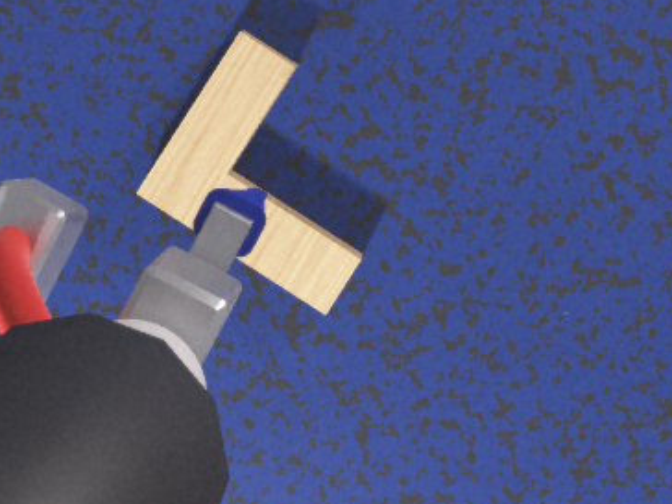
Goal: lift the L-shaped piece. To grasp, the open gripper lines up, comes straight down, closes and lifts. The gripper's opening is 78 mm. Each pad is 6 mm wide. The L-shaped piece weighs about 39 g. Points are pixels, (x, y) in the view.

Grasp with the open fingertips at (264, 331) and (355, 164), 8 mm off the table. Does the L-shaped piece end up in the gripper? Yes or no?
Yes
